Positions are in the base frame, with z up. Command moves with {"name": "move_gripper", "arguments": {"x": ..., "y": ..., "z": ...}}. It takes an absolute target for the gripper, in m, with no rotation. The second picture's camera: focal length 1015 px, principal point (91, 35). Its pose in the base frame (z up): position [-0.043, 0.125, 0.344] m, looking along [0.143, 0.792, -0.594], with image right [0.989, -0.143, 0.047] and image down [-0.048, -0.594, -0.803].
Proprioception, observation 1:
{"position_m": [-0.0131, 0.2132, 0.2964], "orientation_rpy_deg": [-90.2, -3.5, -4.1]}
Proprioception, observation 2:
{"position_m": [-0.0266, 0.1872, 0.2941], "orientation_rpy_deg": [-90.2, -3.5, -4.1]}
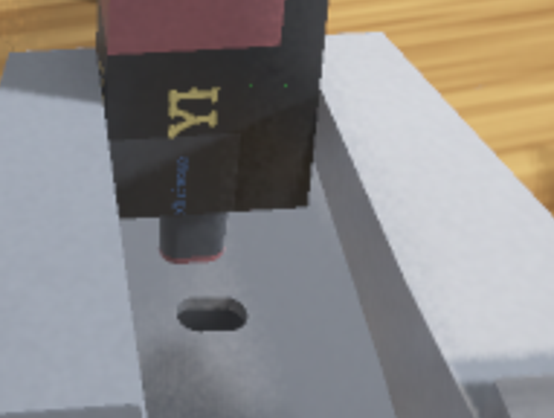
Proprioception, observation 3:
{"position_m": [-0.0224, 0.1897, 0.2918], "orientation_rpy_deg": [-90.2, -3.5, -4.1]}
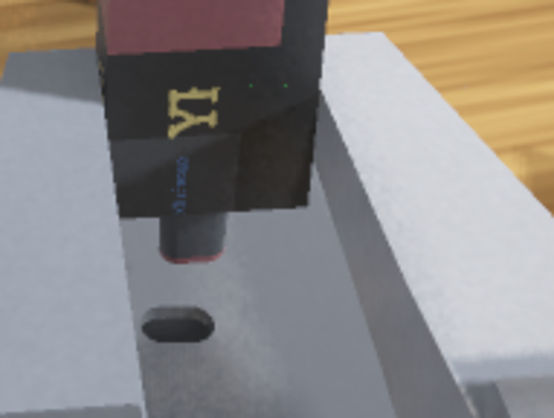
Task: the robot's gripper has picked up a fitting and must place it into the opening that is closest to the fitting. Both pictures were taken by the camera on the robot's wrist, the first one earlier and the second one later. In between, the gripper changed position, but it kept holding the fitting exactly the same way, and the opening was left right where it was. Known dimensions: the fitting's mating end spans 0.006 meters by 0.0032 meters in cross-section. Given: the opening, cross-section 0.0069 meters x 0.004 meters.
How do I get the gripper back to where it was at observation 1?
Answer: {"name": "move_gripper", "arguments": {"x": -0.0131, "y": 0.2132, "z": 0.2964}}

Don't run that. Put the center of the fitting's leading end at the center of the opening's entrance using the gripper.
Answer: {"name": "move_gripper", "arguments": {"x": -0.0240, "y": 0.1858, "z": 0.2864}}

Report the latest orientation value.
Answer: [-90.2, -3.5, -4.1]
